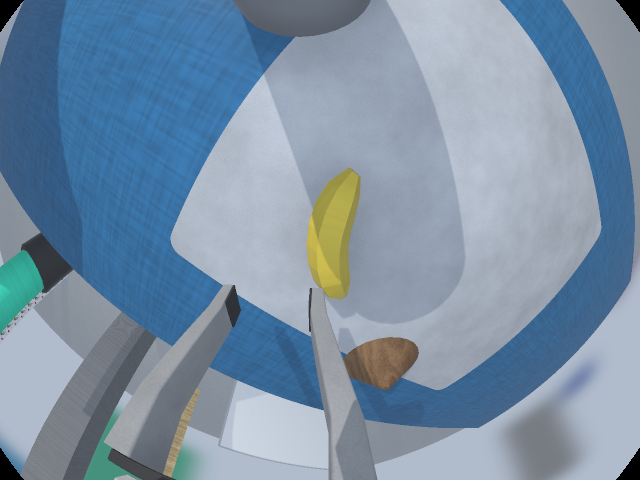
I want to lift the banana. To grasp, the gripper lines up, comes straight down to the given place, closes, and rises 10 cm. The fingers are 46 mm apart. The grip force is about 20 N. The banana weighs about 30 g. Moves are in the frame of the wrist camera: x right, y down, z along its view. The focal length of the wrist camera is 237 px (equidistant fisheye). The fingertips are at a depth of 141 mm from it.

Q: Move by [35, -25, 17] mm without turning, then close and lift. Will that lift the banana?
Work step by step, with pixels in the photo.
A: Open fingertips: [294, 257] and [363, 257]
Their height above the table: 5 mm
Way in: clear.
The fingers overlap it by 17 mm from their tips.
Width at the pads: 27 mm
Once gripped, the pads press on it head-on.
Weight: about 30 g
Center of mass: [332, 244], 13 mm horizontally from the middle of where it's gripped
The pads can hold that.
Answer: Yes

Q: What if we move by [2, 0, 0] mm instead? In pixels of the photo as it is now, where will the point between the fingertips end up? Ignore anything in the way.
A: [275, 300]

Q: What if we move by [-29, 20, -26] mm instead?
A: [217, 342]

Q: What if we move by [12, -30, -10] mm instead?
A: [289, 252]

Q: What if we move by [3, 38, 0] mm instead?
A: [279, 354]

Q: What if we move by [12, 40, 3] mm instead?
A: [293, 356]

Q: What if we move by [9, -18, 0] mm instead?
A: [287, 271]
